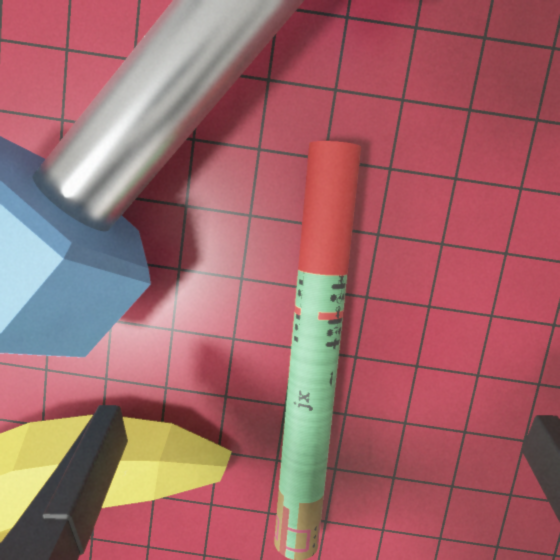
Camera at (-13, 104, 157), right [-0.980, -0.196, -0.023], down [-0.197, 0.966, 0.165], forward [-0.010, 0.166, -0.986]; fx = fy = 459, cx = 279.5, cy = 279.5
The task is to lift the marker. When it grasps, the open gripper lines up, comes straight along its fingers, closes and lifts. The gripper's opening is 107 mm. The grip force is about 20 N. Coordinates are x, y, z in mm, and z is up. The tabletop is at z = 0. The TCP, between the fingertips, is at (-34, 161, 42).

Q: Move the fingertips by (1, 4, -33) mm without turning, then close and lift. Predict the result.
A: It's held firmly, and lifts cleanly.

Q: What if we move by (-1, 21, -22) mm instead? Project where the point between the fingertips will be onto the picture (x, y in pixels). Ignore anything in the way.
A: (307, 455)

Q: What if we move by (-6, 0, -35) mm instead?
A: (335, 382)
